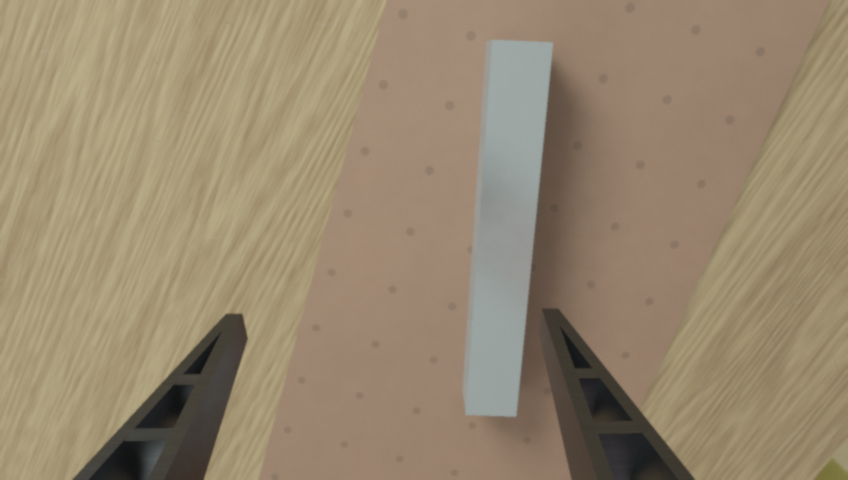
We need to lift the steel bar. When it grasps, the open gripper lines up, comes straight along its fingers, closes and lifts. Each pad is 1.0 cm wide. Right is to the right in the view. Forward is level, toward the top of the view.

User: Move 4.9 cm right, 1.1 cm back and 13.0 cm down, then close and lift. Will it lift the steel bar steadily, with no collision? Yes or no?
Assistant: Yes

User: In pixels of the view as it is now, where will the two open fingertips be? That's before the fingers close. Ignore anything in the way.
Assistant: [415, 237] and [586, 234]

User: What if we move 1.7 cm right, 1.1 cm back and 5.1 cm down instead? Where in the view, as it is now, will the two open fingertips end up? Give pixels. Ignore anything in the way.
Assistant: [329, 297] and [557, 293]

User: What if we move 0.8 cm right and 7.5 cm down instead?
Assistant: [316, 249] and [526, 246]

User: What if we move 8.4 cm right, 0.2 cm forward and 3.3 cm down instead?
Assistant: [513, 280] and [764, 276]

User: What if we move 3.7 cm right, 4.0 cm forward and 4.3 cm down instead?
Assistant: [376, 166] and [629, 162]
